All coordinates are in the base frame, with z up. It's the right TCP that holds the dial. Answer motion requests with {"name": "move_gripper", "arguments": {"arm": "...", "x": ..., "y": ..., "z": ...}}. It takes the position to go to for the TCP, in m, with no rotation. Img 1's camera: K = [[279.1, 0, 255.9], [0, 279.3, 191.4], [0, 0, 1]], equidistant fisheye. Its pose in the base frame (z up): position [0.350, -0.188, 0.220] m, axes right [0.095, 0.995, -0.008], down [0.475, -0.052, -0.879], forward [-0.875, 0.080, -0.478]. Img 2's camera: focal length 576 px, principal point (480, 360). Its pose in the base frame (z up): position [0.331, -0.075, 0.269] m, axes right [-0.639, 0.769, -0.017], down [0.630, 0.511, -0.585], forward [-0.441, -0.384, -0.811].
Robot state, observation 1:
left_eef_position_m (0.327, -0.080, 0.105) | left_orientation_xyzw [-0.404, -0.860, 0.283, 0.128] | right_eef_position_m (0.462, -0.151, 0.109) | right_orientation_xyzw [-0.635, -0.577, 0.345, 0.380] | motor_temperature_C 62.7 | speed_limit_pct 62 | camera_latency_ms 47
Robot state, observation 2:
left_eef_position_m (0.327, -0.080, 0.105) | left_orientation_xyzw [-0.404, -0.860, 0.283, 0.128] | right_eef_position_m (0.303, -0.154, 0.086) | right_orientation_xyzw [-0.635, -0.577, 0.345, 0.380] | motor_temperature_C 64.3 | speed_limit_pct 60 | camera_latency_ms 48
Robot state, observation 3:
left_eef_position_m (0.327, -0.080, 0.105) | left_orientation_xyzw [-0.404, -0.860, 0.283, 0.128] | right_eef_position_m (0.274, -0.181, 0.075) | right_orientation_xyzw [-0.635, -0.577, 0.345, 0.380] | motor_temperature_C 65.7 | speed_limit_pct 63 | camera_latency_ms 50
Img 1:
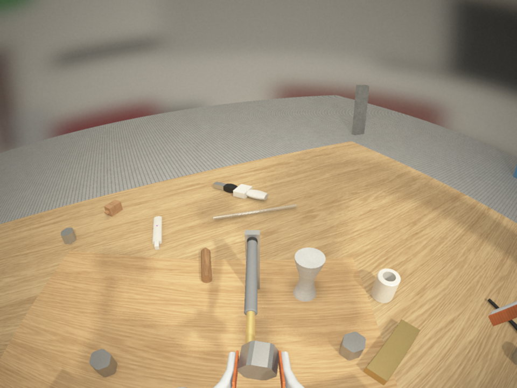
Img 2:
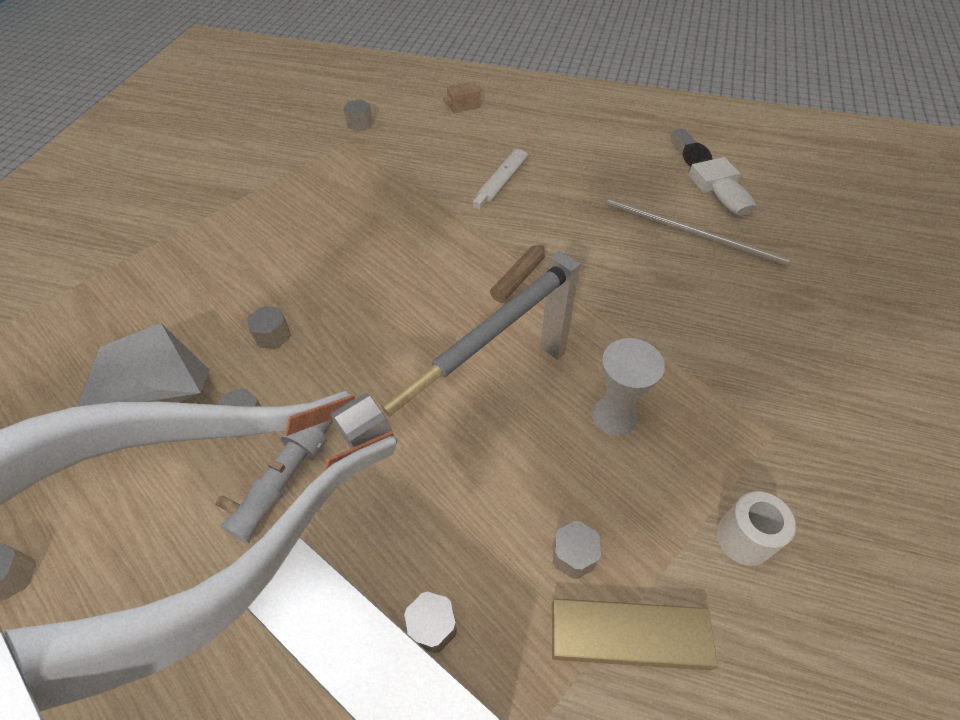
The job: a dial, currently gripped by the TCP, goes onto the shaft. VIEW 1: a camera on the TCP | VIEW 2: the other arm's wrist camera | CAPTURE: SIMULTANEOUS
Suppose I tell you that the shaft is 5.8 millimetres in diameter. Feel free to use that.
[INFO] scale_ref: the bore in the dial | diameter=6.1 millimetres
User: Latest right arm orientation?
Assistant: [-0.635, -0.577, 0.345, 0.380]
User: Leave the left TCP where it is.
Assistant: {"name": "move_gripper", "arguments": {"arm": "left", "x": 0.327, "y": -0.080, "z": 0.105}}
